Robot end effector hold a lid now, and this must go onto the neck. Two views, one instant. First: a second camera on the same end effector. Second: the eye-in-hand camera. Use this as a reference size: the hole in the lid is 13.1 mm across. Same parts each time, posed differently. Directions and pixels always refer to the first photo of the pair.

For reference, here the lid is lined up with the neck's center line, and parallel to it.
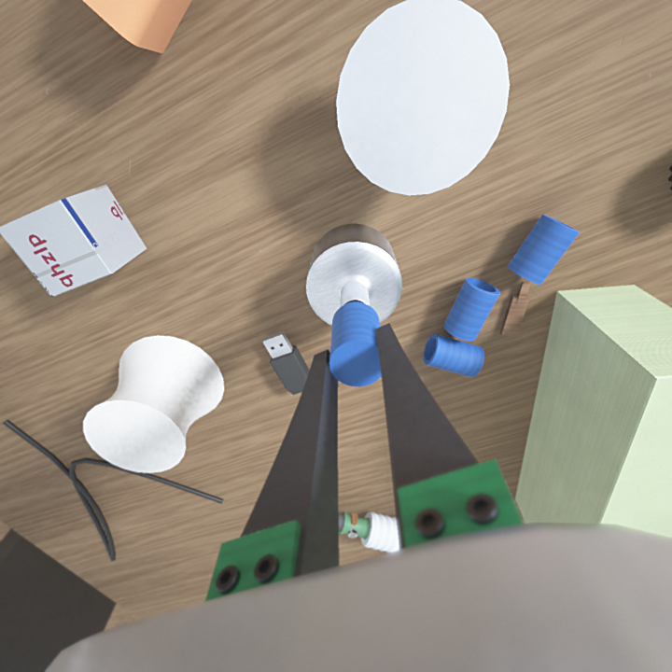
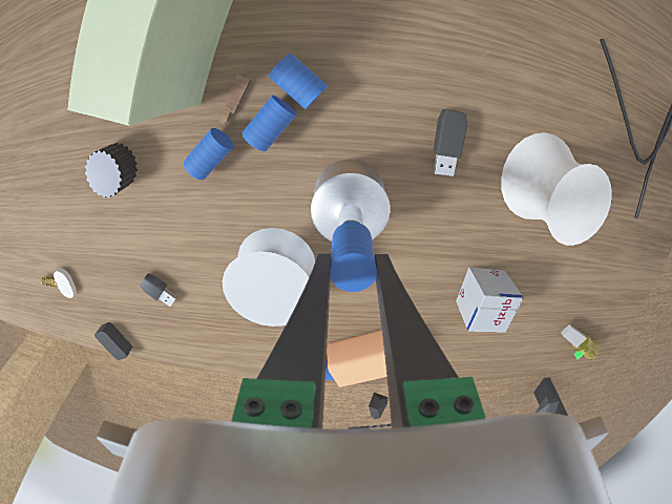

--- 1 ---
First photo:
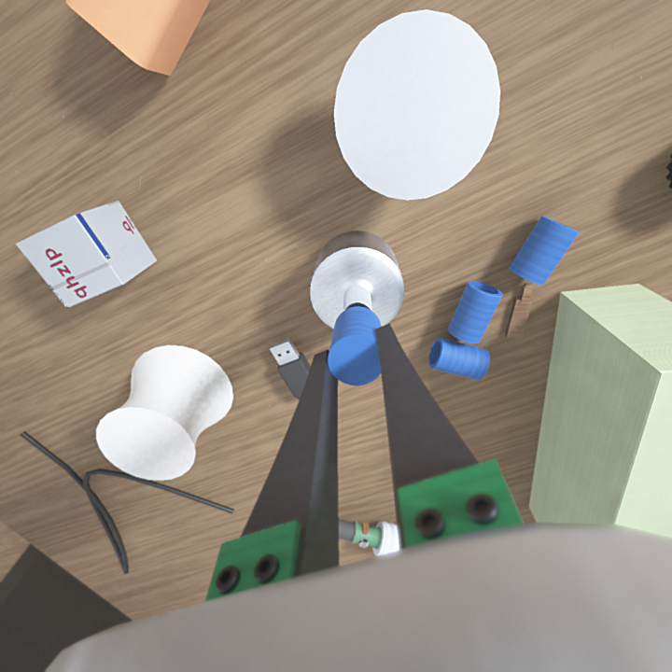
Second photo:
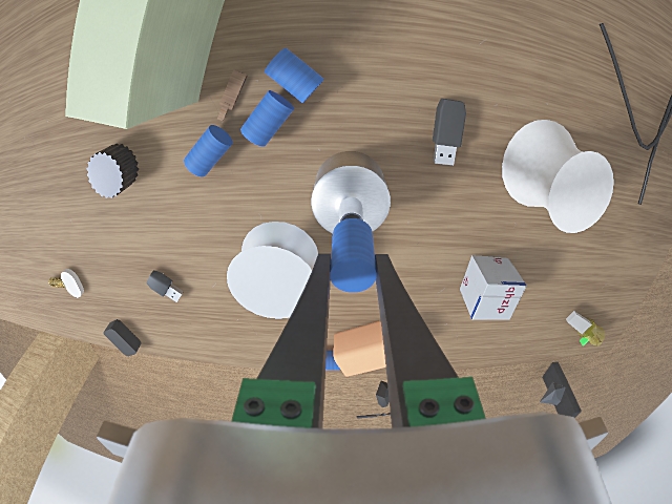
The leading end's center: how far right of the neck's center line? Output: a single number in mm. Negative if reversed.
-0.1
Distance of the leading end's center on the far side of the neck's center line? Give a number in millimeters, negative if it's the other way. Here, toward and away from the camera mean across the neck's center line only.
+0.3
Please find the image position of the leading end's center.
(357, 328)

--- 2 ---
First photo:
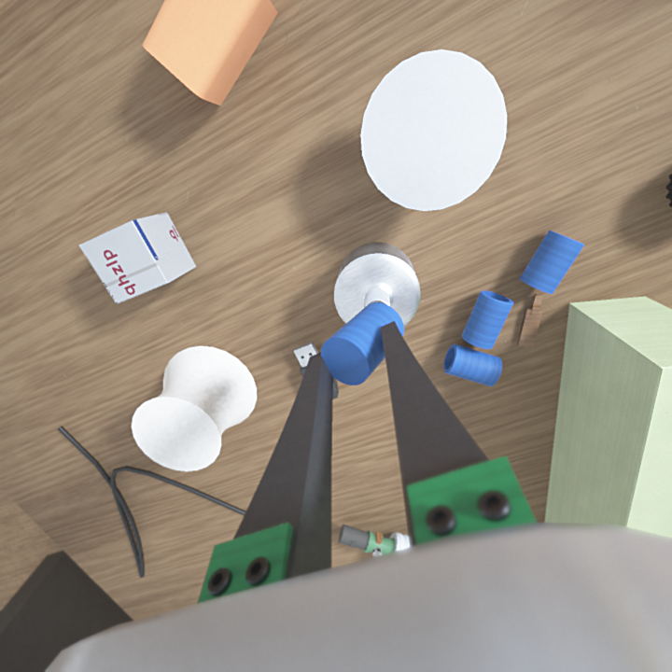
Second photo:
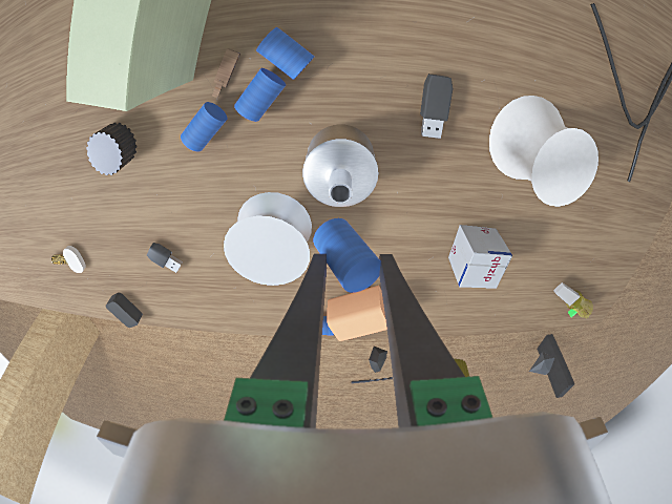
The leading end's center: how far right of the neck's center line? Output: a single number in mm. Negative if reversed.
+1.6
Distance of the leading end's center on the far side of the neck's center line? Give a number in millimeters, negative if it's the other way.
-5.9
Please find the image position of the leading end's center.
(381, 324)

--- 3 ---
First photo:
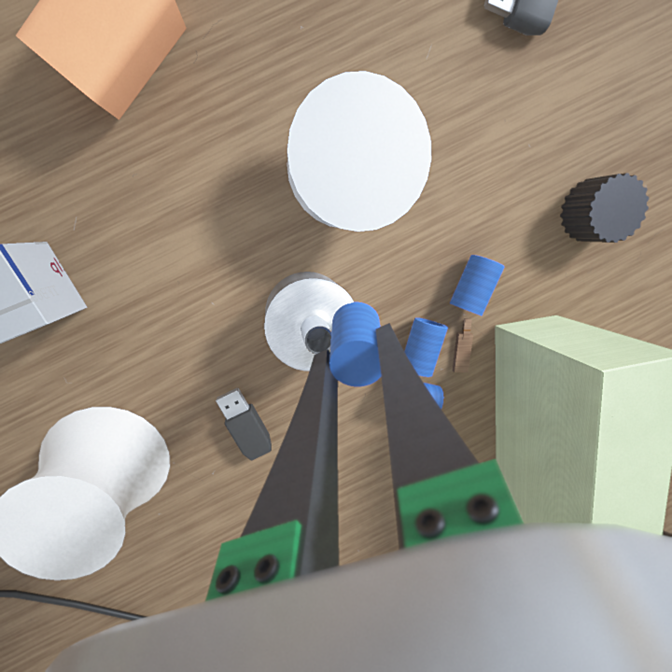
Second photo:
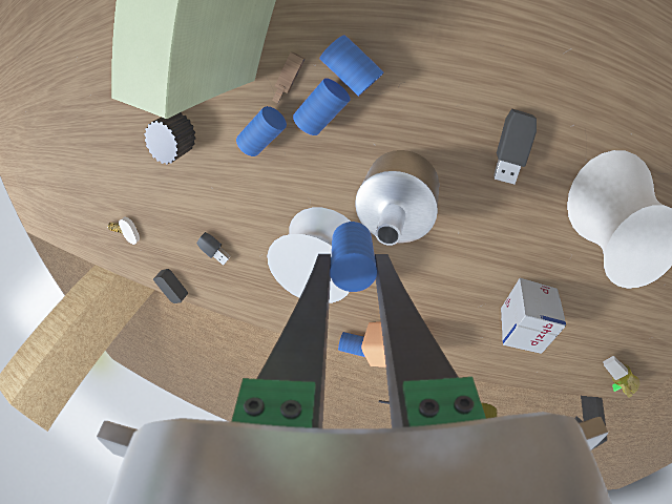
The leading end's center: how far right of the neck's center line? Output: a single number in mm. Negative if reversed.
+12.9
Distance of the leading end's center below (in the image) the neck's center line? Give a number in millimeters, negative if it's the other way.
-7.8
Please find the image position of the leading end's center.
(355, 323)
